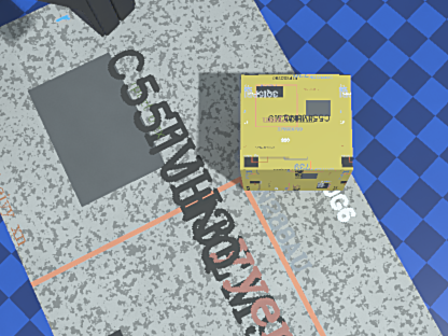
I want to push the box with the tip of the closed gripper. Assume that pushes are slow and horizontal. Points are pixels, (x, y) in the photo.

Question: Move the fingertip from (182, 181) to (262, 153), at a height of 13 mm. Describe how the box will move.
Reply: It slides along with almost no turn.
